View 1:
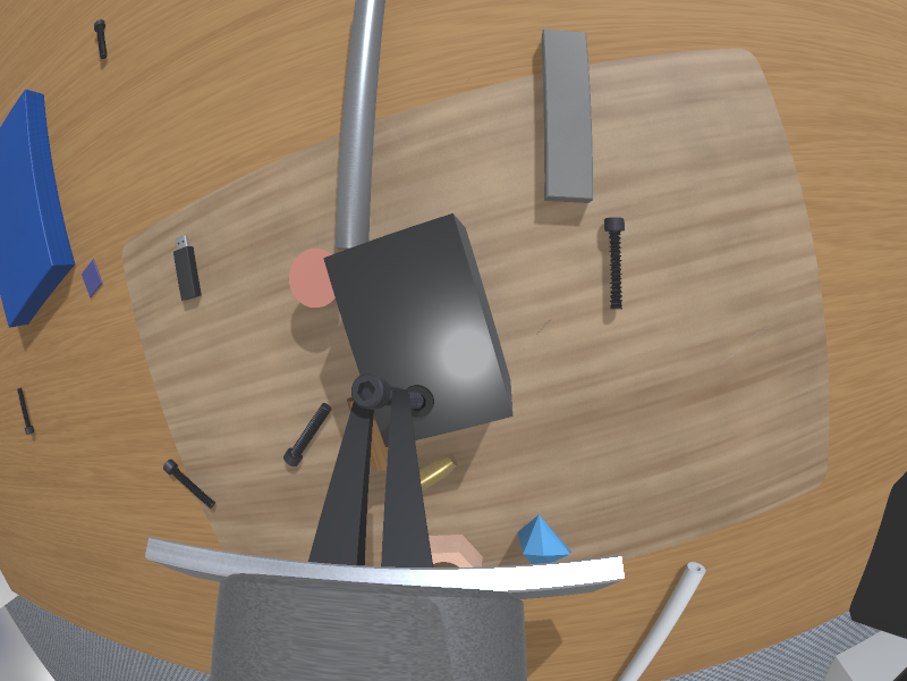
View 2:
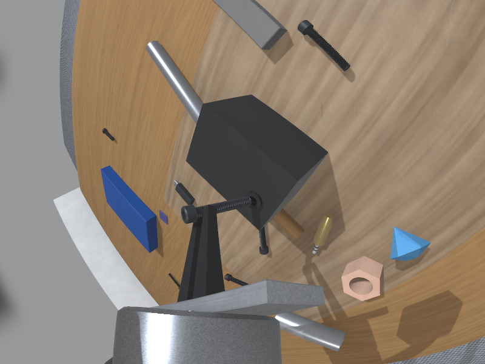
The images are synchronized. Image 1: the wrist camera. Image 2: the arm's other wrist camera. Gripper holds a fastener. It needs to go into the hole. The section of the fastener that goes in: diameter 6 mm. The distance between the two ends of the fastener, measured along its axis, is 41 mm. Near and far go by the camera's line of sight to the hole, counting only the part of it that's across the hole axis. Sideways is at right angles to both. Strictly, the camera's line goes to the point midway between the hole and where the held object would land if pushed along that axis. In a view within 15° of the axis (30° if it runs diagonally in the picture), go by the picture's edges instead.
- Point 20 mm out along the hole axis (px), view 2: [231, 217]
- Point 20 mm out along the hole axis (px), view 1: [404, 421]
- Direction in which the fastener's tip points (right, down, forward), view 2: [0.83, -0.14, 0.54]
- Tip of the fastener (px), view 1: [415, 401]
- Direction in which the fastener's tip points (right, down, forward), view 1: [0.23, 0.19, 0.95]
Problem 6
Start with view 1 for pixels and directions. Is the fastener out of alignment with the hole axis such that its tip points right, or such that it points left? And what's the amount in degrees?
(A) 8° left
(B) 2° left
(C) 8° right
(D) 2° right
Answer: C
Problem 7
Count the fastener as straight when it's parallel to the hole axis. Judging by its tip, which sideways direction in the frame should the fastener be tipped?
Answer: Left
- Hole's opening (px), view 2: [252, 201]
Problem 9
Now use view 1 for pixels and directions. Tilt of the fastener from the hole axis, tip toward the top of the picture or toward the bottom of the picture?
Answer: Down
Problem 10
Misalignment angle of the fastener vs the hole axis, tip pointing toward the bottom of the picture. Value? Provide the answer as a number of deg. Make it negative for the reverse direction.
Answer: 20
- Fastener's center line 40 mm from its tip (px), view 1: [367, 391]
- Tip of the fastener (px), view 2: [248, 201]
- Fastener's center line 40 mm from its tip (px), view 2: [185, 215]
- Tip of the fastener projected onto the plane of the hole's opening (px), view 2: [251, 199]
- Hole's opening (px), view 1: [416, 402]
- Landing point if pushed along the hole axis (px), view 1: [417, 399]
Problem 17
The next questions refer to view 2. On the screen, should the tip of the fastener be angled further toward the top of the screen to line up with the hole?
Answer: Yes
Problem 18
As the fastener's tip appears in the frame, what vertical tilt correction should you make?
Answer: Tip tilted up
